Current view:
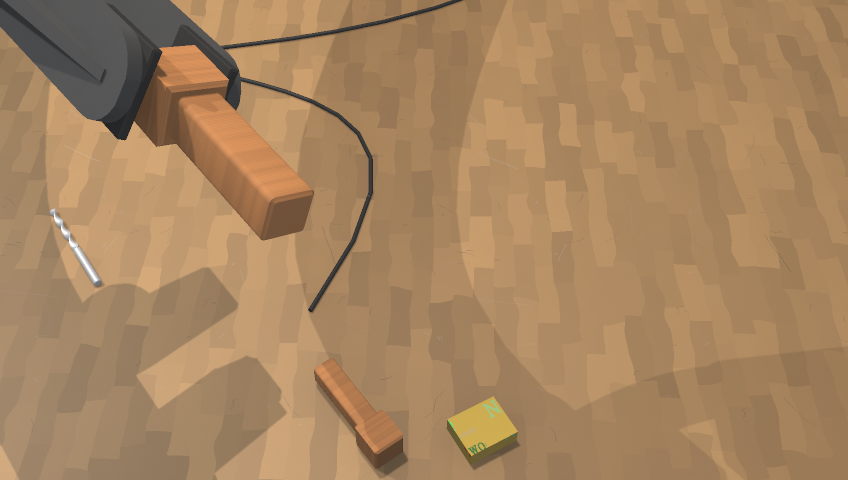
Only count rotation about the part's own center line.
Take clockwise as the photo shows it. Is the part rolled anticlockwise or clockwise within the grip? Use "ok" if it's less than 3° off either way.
anticlockwise
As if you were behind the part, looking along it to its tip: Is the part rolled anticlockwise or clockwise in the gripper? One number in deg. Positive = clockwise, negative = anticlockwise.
+17
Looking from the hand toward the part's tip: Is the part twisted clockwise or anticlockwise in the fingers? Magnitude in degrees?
17° clockwise
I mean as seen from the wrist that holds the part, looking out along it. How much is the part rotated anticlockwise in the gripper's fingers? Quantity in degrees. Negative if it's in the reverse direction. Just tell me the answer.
-17
